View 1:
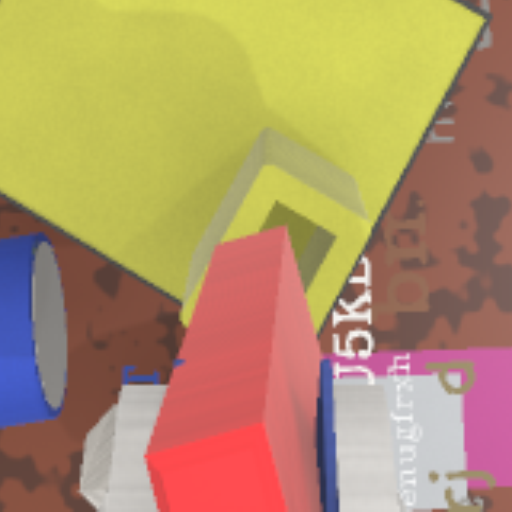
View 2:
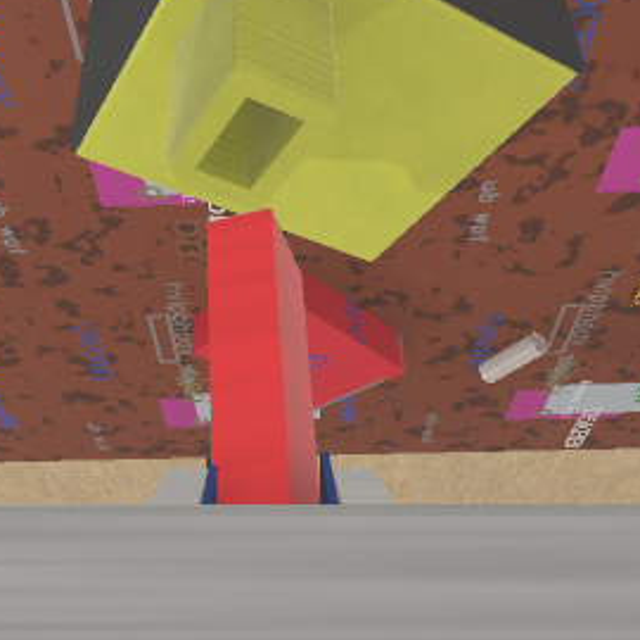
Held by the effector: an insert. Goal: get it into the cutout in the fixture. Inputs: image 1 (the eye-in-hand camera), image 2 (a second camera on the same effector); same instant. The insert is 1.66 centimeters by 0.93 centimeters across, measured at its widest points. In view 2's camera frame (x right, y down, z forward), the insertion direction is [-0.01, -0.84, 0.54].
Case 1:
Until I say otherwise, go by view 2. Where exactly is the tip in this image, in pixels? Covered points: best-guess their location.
[255, 242]
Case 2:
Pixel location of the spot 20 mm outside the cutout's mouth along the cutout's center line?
[247, 250]
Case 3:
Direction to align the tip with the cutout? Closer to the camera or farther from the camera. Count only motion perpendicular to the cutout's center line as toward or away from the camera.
Closer
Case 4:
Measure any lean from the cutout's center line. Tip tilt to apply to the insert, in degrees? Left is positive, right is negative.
-3°
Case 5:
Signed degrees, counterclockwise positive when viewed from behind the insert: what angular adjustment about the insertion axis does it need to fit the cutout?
-46
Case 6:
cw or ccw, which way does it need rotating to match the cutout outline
cw
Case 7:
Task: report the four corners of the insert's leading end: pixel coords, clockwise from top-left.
[217, 219], [265, 208], [291, 264], [247, 273]
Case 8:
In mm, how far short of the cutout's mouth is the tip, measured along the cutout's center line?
17.2 mm
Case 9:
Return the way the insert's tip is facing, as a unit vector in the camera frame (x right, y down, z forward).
[-0.05, -0.86, 0.52]
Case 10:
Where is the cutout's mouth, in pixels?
[248, 146]
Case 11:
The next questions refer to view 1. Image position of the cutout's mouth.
[276, 273]
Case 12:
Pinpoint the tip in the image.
[269, 298]
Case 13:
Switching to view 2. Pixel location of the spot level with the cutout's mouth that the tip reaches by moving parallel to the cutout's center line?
[256, 154]
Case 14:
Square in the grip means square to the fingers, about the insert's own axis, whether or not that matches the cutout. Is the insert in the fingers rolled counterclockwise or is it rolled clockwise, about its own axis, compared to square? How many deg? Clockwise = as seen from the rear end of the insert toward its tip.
Counterclockwise, 16°
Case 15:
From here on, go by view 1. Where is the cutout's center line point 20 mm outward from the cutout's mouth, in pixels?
[278, 321]
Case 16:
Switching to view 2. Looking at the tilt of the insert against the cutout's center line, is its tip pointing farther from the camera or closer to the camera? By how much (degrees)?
Closer, 2°
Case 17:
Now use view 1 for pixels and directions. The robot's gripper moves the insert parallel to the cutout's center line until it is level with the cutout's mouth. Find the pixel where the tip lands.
[268, 258]
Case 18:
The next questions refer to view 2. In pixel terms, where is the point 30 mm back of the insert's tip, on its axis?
[266, 433]
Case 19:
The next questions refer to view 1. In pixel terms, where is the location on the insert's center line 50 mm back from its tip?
[246, 465]
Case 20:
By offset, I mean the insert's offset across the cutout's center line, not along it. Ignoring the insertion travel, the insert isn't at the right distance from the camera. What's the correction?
Move it farther from the camera.
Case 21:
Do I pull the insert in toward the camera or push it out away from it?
Push it out away from the camera, 1.9 mm.
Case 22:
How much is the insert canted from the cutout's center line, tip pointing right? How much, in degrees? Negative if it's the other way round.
3
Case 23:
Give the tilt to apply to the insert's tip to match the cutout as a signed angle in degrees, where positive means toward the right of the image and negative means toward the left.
-3°
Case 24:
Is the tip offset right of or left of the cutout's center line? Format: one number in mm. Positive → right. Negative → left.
-1.1
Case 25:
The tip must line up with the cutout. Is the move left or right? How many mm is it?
Right, 1.1 mm
